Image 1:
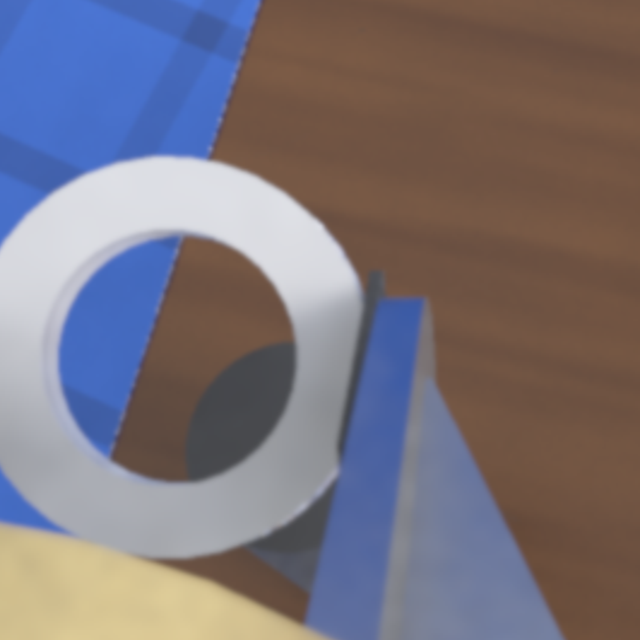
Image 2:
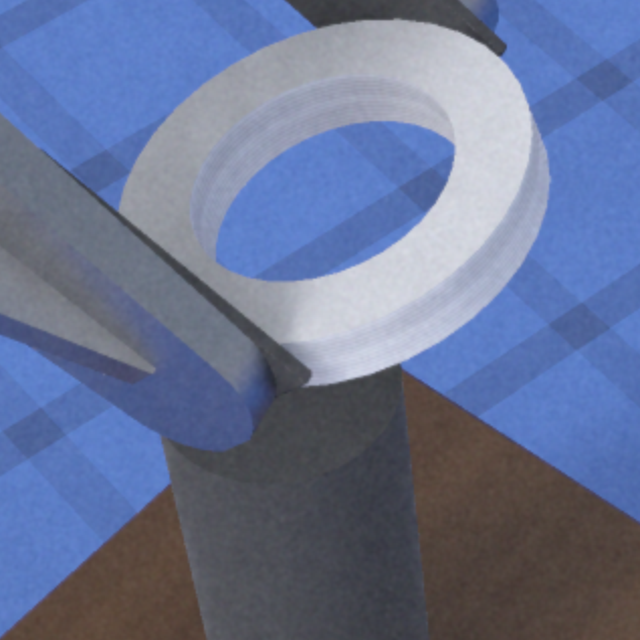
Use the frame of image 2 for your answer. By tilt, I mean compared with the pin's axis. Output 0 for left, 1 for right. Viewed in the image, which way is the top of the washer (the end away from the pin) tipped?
0

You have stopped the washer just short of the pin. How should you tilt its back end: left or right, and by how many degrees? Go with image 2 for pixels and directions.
Right, 14°

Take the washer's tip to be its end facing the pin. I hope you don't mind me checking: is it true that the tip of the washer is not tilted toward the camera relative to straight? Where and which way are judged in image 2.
No

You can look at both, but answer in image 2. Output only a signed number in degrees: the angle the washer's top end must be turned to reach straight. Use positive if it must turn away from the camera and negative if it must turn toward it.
-4

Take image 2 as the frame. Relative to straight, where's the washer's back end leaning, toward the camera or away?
It's leaning away from the camera.

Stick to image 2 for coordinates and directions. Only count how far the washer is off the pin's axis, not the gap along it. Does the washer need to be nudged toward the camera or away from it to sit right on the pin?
Toward it

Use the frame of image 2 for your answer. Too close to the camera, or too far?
Too far.

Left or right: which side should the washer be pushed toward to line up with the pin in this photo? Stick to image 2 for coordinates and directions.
left
